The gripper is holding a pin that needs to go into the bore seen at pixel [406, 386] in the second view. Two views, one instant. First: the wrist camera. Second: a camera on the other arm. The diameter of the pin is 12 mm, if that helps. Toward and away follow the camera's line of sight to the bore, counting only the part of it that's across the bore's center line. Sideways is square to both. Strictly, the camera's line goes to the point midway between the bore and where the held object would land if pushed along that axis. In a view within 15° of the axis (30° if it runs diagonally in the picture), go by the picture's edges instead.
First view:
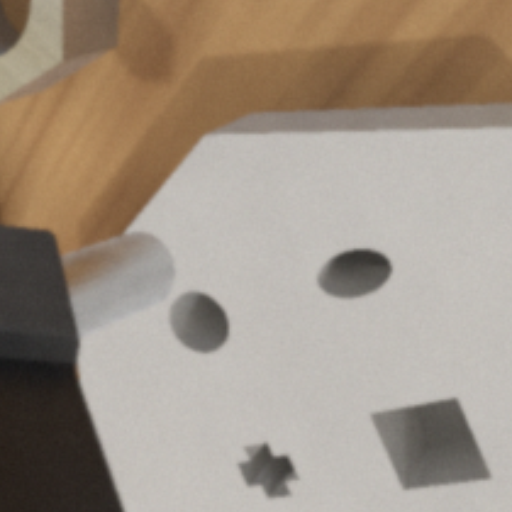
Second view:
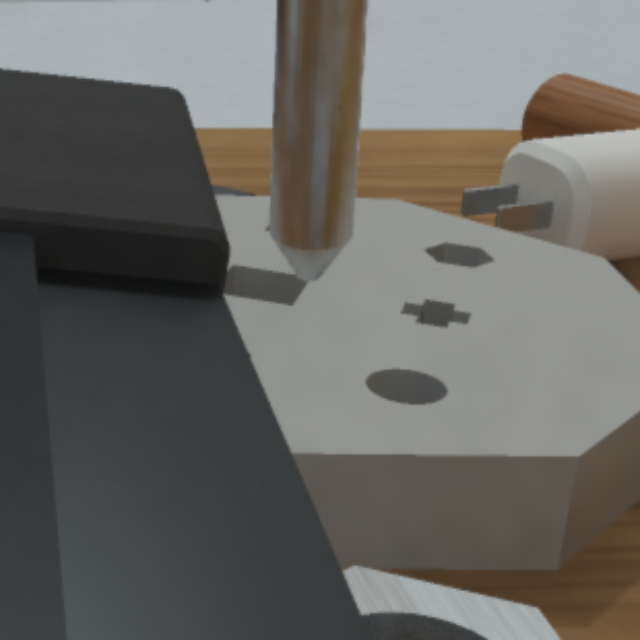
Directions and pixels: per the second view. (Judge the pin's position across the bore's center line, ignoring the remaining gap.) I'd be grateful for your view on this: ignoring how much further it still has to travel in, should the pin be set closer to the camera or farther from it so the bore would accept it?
farther
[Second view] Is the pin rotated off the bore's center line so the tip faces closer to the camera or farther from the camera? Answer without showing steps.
Farther
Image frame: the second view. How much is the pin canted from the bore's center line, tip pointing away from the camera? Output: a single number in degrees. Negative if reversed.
+6
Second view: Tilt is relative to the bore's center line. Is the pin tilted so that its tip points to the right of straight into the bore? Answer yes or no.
yes
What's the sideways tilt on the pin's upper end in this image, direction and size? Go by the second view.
Left, 2°
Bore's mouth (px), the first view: [198, 322]
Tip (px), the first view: [165, 259]
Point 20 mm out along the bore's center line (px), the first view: [147, 363]
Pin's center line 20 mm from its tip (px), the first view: [95, 287]
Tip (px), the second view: [308, 276]
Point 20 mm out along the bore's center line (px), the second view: [422, 269]
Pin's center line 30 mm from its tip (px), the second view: [318, 80]
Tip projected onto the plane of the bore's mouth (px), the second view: [295, 412]
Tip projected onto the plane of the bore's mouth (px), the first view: [225, 221]
